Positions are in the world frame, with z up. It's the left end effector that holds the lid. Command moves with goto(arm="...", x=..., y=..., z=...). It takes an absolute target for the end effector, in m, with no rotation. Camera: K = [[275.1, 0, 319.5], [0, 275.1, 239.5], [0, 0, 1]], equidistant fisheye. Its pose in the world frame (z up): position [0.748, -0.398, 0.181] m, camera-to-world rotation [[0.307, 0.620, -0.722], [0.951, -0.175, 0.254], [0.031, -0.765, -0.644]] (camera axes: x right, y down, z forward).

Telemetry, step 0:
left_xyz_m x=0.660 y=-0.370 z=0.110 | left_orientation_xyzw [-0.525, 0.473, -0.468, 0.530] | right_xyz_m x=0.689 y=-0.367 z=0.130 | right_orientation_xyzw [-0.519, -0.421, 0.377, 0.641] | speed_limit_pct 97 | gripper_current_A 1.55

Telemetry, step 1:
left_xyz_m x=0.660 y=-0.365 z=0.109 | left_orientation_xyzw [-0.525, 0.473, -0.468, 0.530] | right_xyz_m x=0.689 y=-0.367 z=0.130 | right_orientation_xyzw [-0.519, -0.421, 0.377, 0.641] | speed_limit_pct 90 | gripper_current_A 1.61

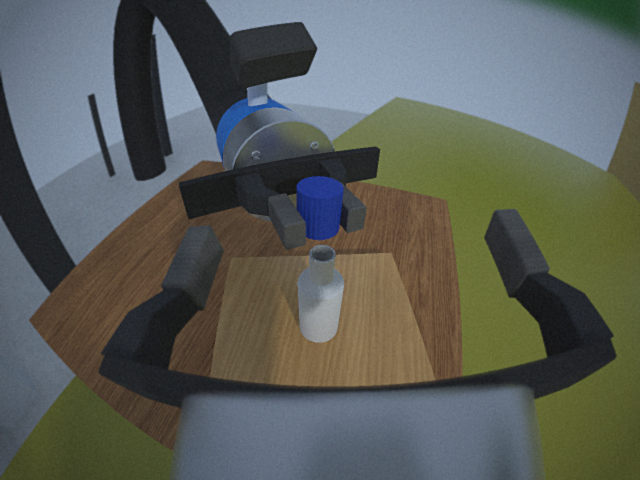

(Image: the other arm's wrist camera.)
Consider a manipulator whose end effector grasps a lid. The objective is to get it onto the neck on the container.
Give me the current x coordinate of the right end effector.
0.689
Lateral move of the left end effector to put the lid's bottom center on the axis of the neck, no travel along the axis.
goto(arm="left", x=0.659, y=-0.362, z=0.109)
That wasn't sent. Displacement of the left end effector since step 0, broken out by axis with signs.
x=0.000 y=0.005 z=-0.001
